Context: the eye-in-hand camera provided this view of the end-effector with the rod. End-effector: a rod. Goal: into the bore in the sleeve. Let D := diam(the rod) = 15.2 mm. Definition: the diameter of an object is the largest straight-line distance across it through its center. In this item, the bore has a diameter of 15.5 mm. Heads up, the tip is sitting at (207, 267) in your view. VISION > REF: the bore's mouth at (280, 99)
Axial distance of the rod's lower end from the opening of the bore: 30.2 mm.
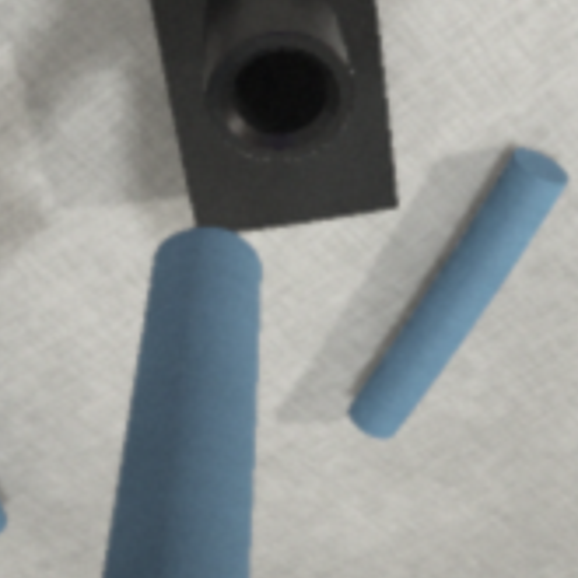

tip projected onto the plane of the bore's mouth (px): (207, 156)
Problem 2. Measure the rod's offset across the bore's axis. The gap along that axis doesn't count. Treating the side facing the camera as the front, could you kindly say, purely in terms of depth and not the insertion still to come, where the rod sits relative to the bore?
Behind it
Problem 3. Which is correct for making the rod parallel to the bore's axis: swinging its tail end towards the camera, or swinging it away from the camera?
towards
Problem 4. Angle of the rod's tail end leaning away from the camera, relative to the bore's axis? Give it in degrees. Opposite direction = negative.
6
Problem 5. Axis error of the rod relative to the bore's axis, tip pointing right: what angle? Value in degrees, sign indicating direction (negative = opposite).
4
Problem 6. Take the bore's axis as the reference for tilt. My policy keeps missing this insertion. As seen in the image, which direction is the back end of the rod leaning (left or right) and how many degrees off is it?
Left, 4 degrees
